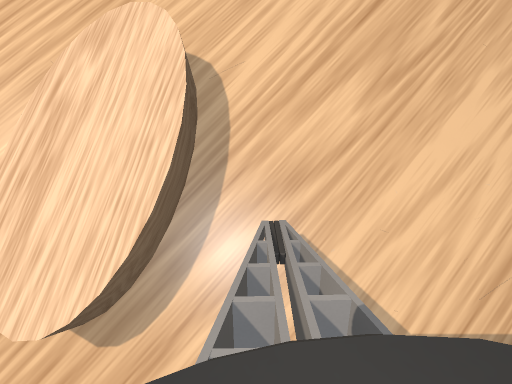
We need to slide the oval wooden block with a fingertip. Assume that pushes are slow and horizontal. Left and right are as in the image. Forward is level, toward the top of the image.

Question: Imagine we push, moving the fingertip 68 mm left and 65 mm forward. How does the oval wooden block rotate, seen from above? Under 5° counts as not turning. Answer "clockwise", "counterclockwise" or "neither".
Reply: counterclockwise

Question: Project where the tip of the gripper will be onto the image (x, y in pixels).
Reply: (130, 90)
